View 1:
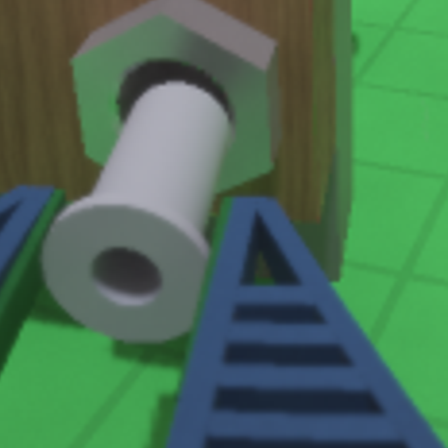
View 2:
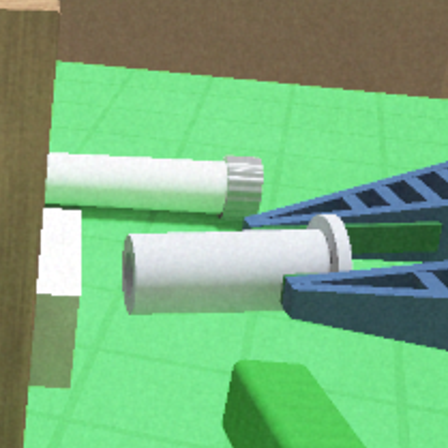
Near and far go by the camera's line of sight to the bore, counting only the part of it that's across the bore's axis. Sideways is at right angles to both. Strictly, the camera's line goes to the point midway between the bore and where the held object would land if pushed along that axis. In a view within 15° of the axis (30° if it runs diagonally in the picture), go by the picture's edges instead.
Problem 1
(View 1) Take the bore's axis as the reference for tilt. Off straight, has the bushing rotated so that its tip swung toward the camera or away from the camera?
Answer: Away from the camera
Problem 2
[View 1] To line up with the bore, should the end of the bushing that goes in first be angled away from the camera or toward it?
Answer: toward
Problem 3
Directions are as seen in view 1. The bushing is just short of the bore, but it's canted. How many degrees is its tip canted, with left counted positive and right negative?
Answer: +2°
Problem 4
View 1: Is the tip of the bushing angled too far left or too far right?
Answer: Too far left
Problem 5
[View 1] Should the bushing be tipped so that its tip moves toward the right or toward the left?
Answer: Its tip should move toward the right.
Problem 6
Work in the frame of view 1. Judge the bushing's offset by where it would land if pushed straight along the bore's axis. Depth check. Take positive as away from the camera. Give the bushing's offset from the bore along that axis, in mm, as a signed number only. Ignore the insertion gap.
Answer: -5.1
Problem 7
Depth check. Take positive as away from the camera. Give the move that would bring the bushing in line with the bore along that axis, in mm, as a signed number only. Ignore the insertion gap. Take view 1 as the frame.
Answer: +5.1
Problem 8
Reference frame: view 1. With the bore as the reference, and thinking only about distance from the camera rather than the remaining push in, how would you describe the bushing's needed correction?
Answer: Further from the camera
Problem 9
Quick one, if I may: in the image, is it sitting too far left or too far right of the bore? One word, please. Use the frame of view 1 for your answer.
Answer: right
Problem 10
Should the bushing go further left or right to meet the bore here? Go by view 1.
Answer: left
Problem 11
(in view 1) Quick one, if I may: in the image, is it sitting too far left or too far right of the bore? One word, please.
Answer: right
